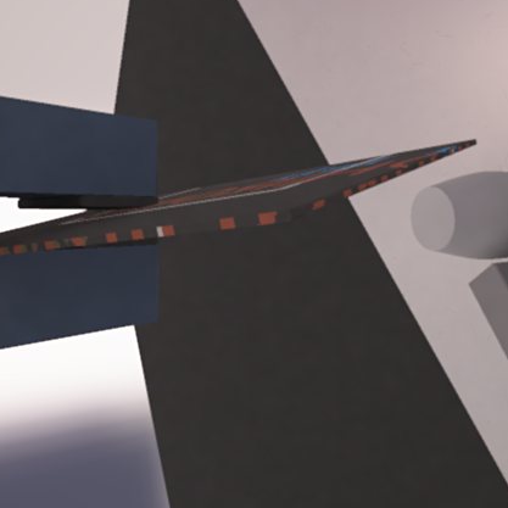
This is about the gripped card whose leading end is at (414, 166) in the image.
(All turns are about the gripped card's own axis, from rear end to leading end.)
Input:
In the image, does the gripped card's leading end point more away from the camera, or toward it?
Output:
Toward
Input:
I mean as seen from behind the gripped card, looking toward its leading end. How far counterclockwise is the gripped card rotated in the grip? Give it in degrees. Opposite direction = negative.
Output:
-12
